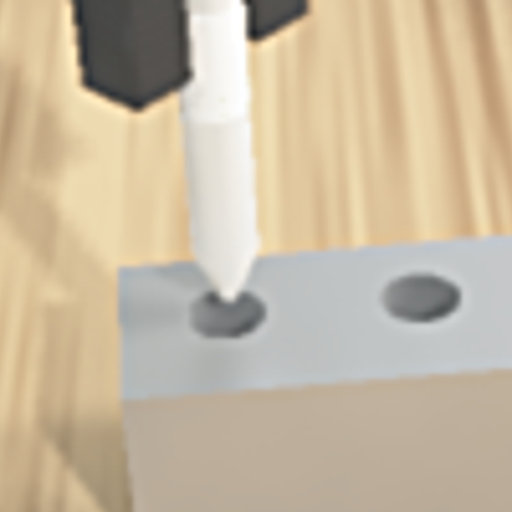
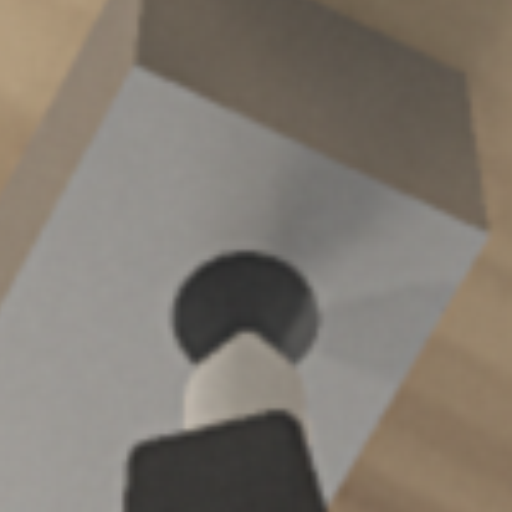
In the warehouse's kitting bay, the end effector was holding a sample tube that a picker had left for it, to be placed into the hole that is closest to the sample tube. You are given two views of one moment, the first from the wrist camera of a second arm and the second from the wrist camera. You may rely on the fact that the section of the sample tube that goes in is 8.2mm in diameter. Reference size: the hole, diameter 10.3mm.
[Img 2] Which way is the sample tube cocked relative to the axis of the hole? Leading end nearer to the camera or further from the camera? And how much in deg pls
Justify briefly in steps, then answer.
Leading end at x=247, y=345
10 mm back along its center line: x=246, y=422
If it were straight, that would be at x=245, y=422
The difference has a component of 0.0 px further from the camera
At about 13.52 px/mm, that's 0.0 / 13.52 = 0.0 mm
Its rear end leans asin(0.0 / 10) = 0° that way
Answer: 0°
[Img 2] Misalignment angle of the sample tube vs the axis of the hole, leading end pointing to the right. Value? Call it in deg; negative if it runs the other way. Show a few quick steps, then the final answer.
Leading end at x=247, y=345
10 mm back along its center line: x=246, y=422
If it were straight, that would be at x=245, y=422
The difference has a component of 0.3 px to the right
At about 15.19 px/mm, that's 0.3 / 15.19 = 0.0 mm
Its rear end leans asin(0.0 / 10) = 0° that way
Answer: 0
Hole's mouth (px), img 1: x=225, y=313
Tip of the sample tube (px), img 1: x=228, y=295
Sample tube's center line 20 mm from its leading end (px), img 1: x=218, y=162
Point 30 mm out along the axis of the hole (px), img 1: x=209, y=112
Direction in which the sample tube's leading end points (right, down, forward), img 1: [0.06, 0.80, 0.60]
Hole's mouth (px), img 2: x=245, y=318
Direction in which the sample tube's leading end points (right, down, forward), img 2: [0.00, -0.27, 0.96]
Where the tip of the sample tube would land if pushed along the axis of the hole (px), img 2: x=247, y=327
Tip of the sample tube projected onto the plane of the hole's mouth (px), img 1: x=230, y=311
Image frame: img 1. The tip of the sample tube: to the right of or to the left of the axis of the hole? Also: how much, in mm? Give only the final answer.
0.6 mm right
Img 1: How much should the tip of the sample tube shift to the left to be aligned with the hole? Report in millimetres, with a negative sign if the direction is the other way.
0.6
